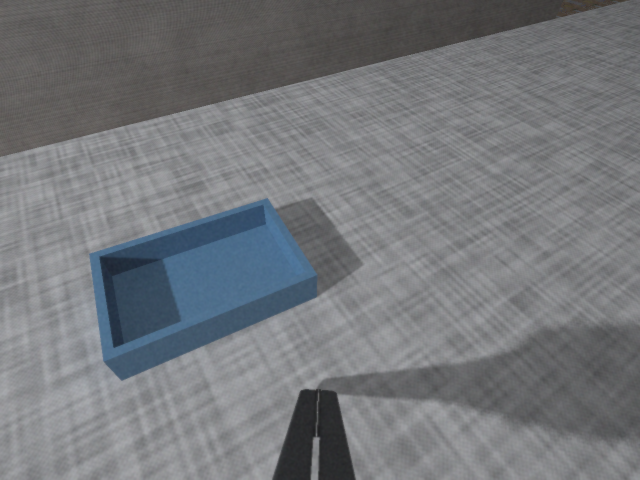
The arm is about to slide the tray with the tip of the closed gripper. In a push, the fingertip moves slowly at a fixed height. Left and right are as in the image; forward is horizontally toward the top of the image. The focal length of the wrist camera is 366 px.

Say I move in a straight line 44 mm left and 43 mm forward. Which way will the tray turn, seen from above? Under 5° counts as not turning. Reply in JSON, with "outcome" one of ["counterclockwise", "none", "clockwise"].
{"outcome": "none"}

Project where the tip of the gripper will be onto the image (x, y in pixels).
[224, 300]

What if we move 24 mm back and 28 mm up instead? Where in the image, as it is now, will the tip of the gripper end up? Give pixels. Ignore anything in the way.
[319, 440]

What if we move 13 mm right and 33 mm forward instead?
[348, 319]

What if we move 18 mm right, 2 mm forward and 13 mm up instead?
[366, 376]
